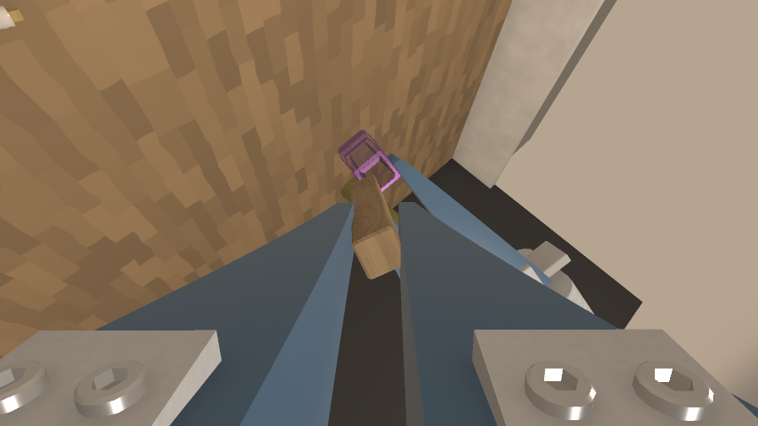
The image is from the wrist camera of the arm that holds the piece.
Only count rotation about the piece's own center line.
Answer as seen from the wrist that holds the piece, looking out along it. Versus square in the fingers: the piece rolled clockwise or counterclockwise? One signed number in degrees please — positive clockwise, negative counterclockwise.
-23
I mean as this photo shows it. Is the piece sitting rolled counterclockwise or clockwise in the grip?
Counterclockwise
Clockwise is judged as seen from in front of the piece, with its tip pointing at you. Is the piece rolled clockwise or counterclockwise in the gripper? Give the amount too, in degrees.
Clockwise, 23°
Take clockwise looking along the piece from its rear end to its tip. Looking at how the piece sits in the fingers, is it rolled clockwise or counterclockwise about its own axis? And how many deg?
Counterclockwise, 23°
